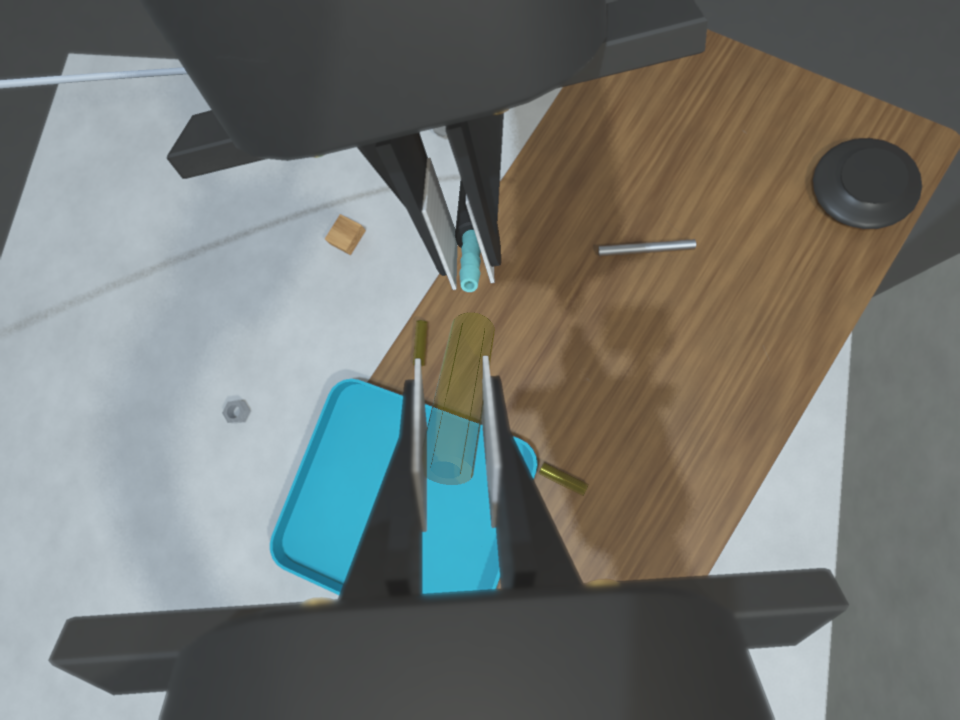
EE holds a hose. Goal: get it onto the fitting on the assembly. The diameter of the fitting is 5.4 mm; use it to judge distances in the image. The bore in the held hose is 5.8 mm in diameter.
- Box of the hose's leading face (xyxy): [451, 311, 494, 344]
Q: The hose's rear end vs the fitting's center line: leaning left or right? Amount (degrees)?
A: Left, 6 degrees
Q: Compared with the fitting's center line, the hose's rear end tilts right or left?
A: Left
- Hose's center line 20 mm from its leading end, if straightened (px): (470, 391)
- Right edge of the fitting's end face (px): (477, 285)
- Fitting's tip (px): (469, 285)
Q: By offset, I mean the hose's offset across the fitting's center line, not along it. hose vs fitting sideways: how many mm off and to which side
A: 2 mm, right
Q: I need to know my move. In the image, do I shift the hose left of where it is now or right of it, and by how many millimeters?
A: Left of it, 2 mm
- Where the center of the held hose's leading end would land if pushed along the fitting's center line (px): (474, 295)
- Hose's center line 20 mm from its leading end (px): (460, 391)
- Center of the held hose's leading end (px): (473, 328)
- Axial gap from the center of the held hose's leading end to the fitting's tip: 12 mm
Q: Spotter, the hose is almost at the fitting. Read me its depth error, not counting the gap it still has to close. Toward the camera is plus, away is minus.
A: -3 mm
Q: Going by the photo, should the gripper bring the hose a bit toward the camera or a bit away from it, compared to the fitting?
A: A bit toward the camera, 3 mm.
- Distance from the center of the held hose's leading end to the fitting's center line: 3 mm
